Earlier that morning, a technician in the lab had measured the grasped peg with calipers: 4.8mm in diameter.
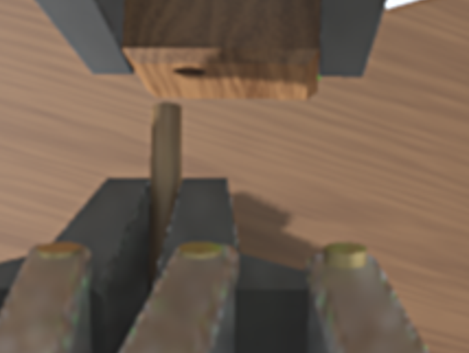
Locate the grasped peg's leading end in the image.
[167, 107]
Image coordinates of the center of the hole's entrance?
[189, 71]
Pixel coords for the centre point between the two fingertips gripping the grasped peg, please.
[167, 244]
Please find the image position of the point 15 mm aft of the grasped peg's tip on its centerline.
[165, 200]
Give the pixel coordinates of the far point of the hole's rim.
[189, 75]
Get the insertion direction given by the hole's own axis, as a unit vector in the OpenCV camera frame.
[0.04, -1.00, 0.09]
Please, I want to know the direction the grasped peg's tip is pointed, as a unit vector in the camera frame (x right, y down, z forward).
[0.02, -0.98, 0.22]
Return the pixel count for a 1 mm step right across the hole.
6.5
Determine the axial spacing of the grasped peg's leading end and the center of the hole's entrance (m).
0.0051
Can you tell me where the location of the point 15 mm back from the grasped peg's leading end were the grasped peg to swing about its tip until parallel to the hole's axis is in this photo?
[163, 202]
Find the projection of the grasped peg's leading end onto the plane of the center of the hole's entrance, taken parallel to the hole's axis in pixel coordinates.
[168, 75]
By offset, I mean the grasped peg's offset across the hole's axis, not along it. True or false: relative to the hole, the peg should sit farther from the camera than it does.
False
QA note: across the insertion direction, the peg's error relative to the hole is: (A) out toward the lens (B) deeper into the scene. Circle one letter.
B
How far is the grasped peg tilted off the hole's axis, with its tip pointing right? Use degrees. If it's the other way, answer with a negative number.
-1.2
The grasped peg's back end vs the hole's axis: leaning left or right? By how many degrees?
1.2° right
